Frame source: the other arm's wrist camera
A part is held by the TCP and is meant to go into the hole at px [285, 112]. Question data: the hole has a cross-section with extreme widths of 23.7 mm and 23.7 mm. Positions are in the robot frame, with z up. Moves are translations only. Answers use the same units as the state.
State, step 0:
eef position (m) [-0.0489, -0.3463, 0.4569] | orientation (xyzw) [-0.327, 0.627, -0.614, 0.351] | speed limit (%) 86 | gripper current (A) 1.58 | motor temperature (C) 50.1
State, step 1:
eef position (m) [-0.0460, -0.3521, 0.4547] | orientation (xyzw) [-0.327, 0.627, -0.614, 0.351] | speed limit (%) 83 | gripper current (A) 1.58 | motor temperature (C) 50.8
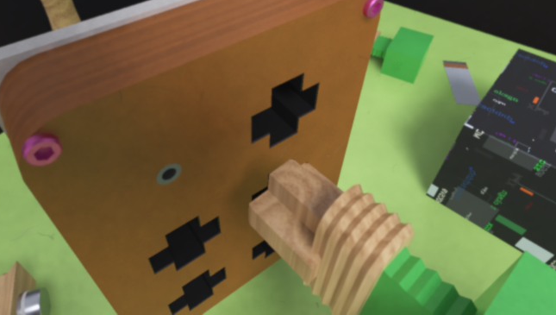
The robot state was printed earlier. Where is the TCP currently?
[-0.0460, -0.3521, 0.4547]
